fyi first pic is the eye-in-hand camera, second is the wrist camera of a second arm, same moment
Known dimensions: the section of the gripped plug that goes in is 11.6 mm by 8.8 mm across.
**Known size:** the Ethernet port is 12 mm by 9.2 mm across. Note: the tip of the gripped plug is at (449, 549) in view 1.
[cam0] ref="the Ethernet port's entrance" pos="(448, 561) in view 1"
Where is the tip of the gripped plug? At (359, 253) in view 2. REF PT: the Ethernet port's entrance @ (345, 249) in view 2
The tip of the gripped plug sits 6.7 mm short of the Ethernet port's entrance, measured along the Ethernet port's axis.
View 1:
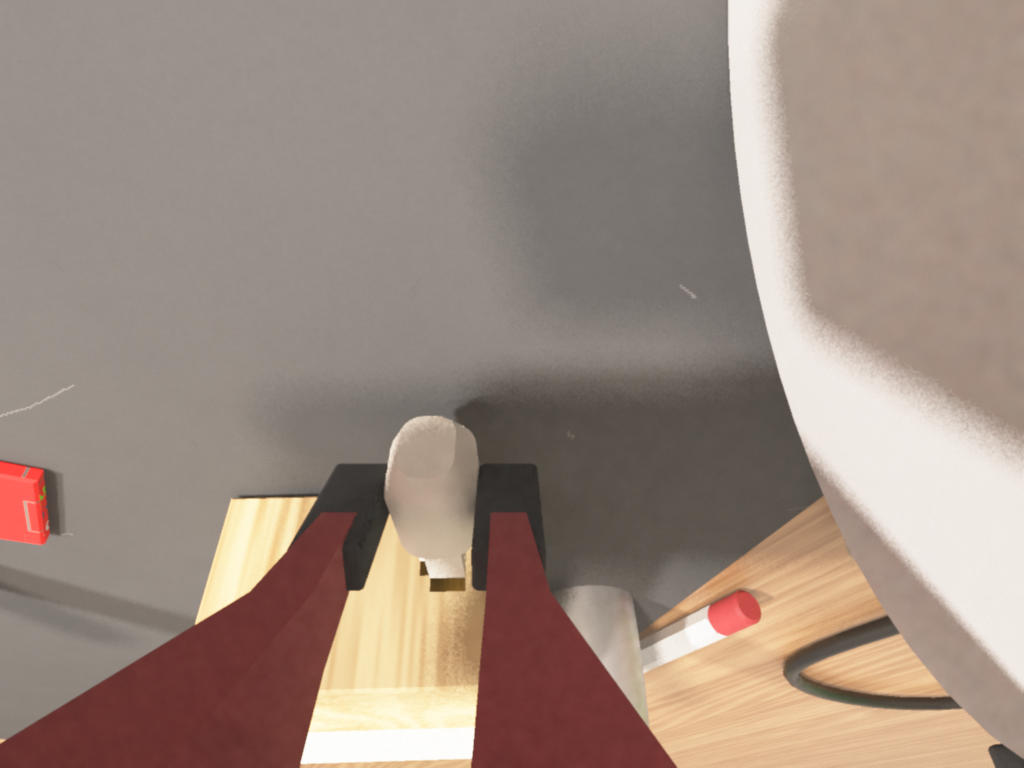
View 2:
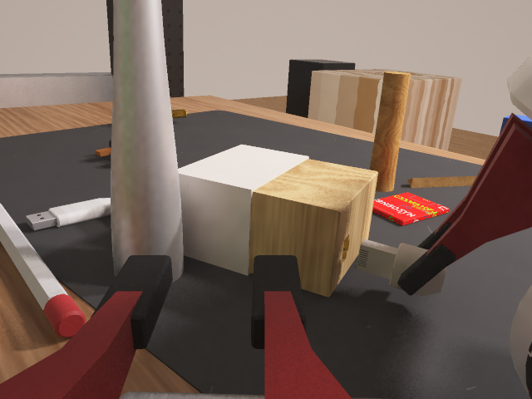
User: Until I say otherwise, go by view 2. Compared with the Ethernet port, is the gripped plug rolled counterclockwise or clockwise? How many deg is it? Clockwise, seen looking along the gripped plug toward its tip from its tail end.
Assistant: Clockwise, 1°
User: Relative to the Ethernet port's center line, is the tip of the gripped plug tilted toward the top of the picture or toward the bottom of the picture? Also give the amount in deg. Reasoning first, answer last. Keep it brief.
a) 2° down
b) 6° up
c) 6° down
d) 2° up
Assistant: Tip at (359, 253)
30 mm back along its center line: (432, 275)
If it were straight, that would be at (432, 272)
The difference has a component of 2.3 px toward the bottom of the picture
At about 2.48 px/mm, that's 2.3 / 2.48 = 0.9 mm
Its tail end leans asin(0.9 / 30) = 2° that way, so its tip points toward the top of the picture
Answer: d
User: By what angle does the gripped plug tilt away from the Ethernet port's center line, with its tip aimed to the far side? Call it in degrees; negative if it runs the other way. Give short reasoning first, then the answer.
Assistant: If it were straight, the gripped plug would be seen about 79° from end-on
It's seen about 82° from end-on
Its tail end leans 82 - 79 = 3° to the far side, so its tip points to the near side
Answer: -3
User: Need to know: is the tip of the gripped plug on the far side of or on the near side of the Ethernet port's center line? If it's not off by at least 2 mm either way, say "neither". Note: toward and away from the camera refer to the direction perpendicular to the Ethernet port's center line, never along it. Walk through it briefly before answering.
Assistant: View 2: tip at (359, 253), Ethernet port at (345, 249)
View 1: tip at (449, 549), Ethernet port at (448, 561)
Let g be the gap along the axis, d the offset away from view 2's camera, and s the offset downward in view 2
s ≈ 0.2 mm
In view 2 it looks 6.4 mm out along the axis: 0.98 g + 0.22 d = 6.4
In view 1 it looks 0.8 mm across the axis (right is positive): -0.76 d + 0.65 s = 0.8
Solving: g = 6.7 mm, d = -0.9 mm
Answer: neither
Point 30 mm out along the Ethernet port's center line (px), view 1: (433, 490)
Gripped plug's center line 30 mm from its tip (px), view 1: (430, 462)
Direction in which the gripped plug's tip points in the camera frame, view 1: [0.03, 0.66, 0.75]
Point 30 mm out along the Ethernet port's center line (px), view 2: (415, 267)
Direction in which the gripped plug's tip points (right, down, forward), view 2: [-0.89, -0.24, 0.38]
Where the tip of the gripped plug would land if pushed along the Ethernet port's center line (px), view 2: (344, 249)
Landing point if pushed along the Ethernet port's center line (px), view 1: (452, 562)
